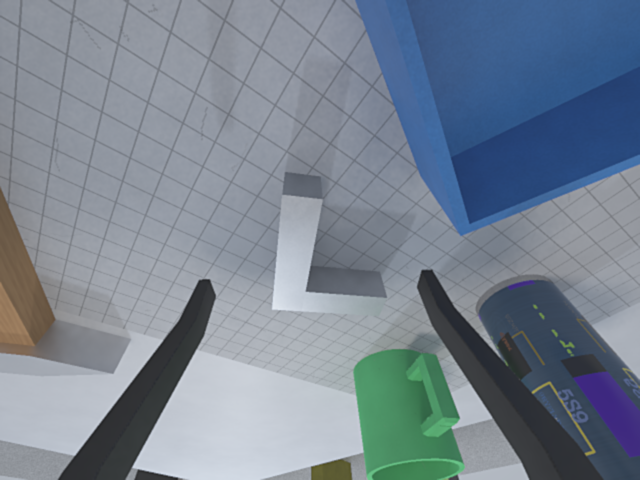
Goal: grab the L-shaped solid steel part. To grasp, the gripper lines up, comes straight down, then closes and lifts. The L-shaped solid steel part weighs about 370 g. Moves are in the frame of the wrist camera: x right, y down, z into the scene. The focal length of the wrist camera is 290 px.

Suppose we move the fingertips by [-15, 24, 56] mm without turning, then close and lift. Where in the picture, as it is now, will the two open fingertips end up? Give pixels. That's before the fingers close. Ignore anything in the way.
[221, 309] and [368, 303]

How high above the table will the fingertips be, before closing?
4 mm

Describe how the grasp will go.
The fingers miss it, and close on air.
